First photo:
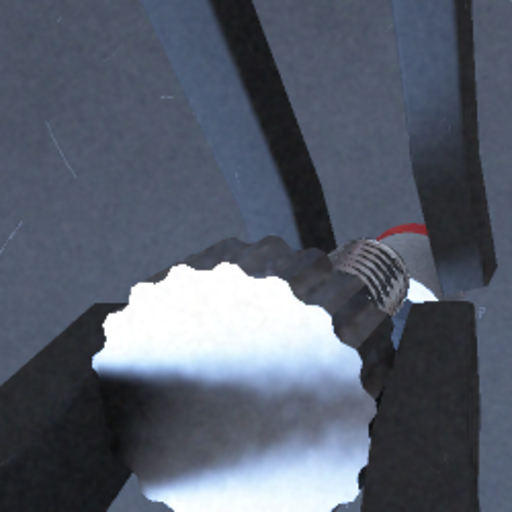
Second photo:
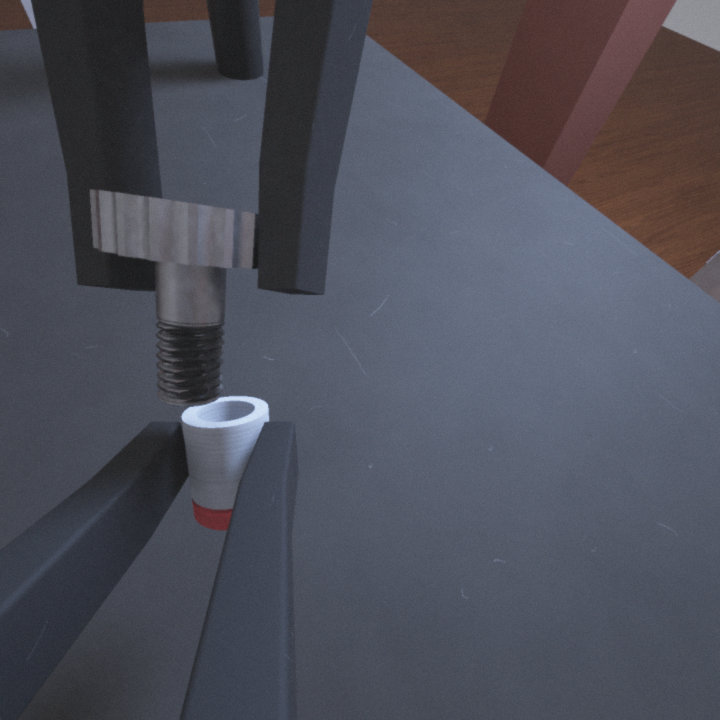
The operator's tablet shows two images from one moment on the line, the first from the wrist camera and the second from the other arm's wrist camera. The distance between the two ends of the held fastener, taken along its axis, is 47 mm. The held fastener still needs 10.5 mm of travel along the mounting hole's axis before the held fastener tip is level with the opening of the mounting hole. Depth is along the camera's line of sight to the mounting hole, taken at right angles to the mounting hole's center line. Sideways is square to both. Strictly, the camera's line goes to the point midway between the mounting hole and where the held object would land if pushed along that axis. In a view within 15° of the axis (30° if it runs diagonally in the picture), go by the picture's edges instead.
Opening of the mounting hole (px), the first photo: [386, 332]
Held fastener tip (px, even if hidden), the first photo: [369, 278]
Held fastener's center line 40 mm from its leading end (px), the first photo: [258, 382]
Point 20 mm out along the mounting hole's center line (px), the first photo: [362, 381]
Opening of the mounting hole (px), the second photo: [226, 410]
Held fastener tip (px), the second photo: [190, 395]
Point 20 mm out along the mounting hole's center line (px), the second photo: [220, 346]
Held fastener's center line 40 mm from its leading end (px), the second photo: [192, 236]
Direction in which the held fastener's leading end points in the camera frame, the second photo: [-0.14, 0.95, 0.29]
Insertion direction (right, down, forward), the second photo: [0.00, 0.97, 0.26]
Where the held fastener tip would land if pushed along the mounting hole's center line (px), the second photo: [195, 431]
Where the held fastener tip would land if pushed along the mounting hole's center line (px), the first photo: [382, 258]
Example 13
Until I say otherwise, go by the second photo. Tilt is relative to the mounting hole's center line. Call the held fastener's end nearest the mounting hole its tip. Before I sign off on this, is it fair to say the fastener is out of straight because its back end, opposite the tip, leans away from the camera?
No
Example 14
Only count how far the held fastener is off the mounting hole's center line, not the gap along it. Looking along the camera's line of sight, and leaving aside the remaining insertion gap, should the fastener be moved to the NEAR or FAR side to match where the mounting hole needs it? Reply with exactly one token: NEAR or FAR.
FAR
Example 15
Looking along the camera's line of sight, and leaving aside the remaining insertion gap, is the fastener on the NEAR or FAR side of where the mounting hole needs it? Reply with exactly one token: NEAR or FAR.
NEAR
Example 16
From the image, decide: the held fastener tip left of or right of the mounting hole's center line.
Left
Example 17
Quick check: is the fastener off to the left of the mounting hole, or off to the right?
It's off to the left.
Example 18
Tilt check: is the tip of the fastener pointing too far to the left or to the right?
left
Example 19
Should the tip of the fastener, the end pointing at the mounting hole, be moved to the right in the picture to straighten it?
Yes
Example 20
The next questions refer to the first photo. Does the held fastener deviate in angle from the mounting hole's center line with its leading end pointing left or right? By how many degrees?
Right, 7 degrees
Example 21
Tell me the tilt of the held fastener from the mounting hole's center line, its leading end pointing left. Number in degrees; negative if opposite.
-7
